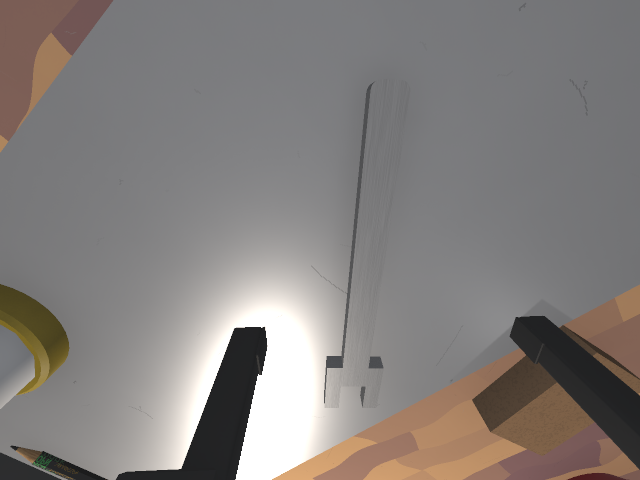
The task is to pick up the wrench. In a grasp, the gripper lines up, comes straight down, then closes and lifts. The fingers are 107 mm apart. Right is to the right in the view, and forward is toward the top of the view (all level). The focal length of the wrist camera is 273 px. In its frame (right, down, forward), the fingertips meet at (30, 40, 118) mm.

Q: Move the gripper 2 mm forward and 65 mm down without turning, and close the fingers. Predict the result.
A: It's held firmly, and lifts cleanly.
